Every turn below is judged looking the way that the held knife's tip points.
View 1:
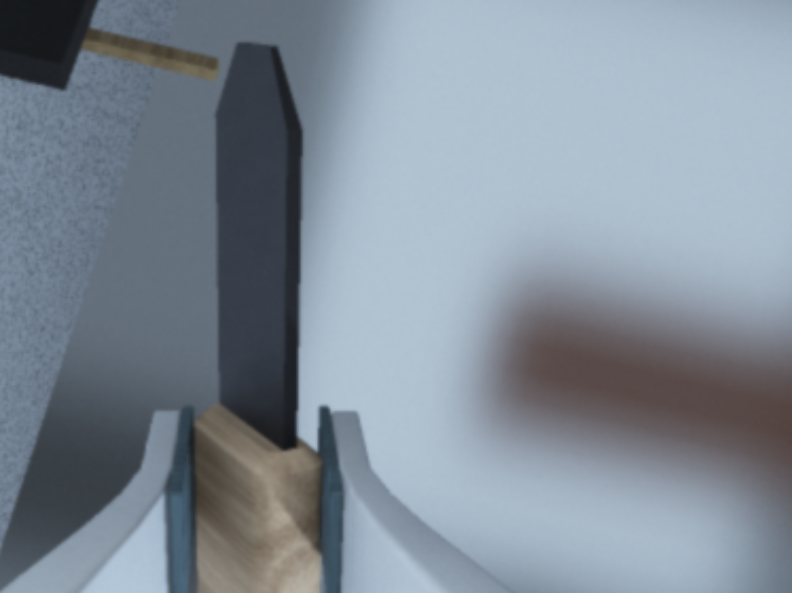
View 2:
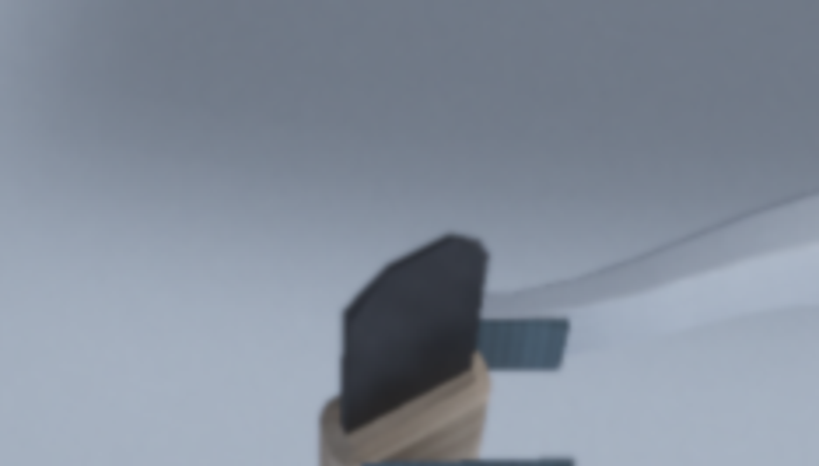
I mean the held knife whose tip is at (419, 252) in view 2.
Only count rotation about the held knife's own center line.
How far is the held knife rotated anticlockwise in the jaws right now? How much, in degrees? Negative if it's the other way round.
-28
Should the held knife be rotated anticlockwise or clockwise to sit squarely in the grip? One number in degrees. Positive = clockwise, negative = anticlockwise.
-28
